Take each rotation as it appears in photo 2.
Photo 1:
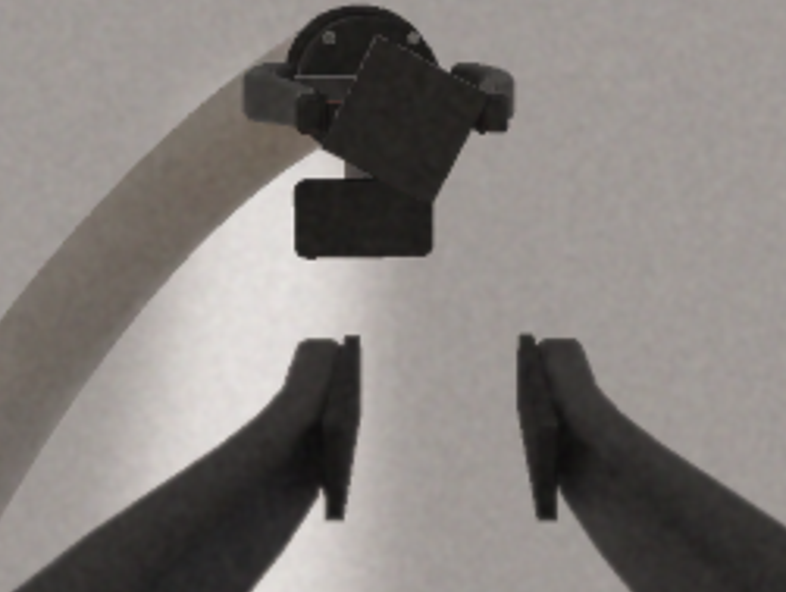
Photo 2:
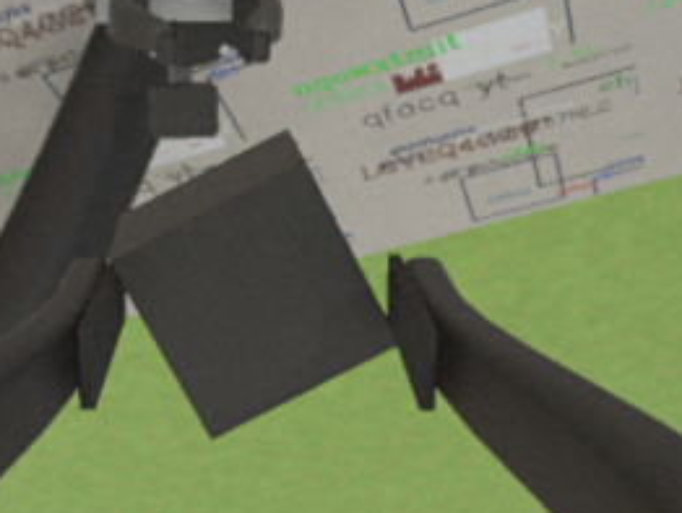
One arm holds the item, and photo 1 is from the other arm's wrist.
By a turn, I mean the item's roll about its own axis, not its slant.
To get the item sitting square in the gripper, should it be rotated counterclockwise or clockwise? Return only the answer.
clockwise
